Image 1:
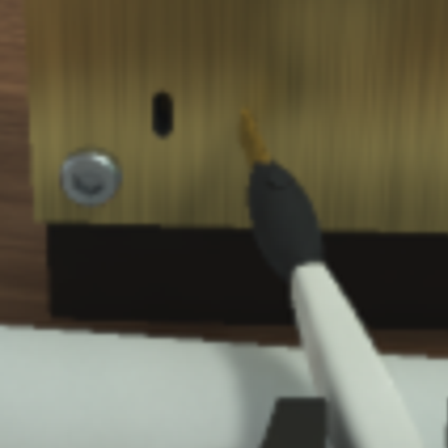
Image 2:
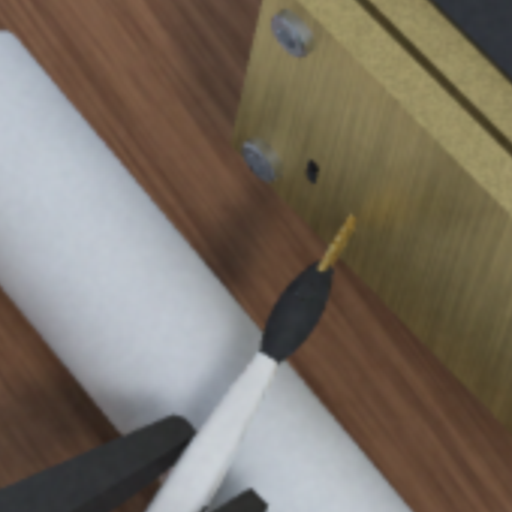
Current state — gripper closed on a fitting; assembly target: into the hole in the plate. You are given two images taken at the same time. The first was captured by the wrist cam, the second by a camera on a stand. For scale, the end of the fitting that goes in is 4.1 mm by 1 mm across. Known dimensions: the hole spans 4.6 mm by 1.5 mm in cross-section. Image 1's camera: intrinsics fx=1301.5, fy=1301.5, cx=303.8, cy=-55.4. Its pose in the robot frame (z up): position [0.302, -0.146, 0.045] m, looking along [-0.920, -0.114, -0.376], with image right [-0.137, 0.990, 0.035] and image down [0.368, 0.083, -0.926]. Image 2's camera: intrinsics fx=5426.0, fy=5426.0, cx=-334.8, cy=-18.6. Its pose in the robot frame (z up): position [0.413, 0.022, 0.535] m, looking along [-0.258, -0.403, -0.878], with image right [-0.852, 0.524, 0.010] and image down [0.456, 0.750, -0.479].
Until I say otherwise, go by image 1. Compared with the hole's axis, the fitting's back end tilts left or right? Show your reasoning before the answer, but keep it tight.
Tip at [244, 124]
30 mm back along its center line: [353, 393]
If it were straight, that would be at [225, 346]
The difference has a component of 137.7 px right
At about 14.27 px/mm, that's 137.7 / 14.27 = 9.6 mm
Its back end leans asin(9.6 / 30) = 19° that way, so its tip points left
Answer: right
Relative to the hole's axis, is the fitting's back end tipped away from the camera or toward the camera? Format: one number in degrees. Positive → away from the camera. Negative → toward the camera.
+9
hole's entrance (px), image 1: [162, 115]
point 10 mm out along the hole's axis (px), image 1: [150, 175]
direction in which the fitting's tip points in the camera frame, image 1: [-0.30, -0.53, 0.80]
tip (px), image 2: [352, 221]
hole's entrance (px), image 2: [312, 171]
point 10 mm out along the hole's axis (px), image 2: [246, 221]
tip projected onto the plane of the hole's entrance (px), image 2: [356, 218]
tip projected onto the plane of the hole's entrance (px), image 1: [244, 121]
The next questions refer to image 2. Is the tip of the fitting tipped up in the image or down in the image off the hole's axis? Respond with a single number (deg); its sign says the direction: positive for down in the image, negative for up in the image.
-20
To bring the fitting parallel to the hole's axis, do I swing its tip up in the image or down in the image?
down
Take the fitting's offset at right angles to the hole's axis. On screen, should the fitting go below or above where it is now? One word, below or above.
above
